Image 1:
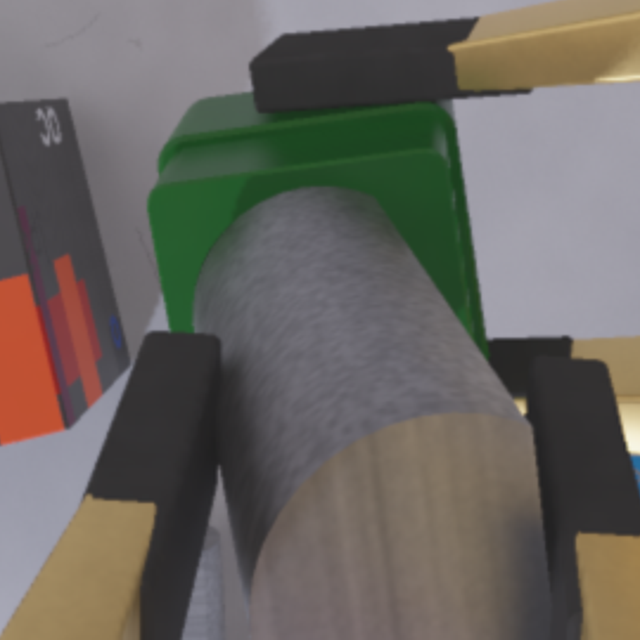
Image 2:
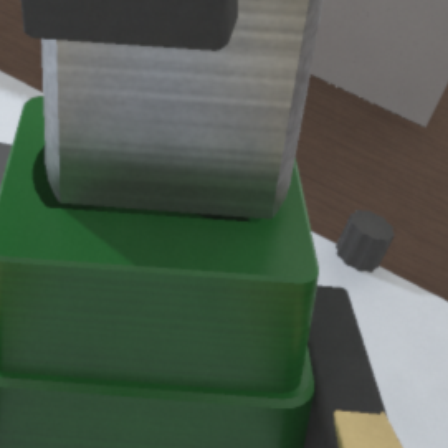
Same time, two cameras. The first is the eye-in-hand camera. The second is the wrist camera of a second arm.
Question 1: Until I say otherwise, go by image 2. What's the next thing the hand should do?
Swing the held D-shaped piece's back end 13° further from the camera, pivoting on its tip. Move the held D-shaped piece 1.6 mm to the left and 0.6 mm further from the camera. Then guide it straight in.
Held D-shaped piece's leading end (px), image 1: (317, 306)
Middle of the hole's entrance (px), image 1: (316, 310)
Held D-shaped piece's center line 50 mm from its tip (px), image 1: (416, 534)
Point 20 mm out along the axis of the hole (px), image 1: (303, 386)
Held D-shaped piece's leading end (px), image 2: (167, 158)
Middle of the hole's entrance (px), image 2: (153, 173)
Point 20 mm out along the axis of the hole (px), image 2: (164, 20)
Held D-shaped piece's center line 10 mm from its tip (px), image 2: (172, 93)
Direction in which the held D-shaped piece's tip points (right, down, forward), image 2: [-0.02, 0.80, 0.60]
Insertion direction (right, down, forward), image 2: [-0.04, 0.91, 0.42]
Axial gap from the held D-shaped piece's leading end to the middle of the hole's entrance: 2.7 mm
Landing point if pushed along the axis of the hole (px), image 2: (166, 177)
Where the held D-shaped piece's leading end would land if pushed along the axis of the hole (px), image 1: (319, 297)
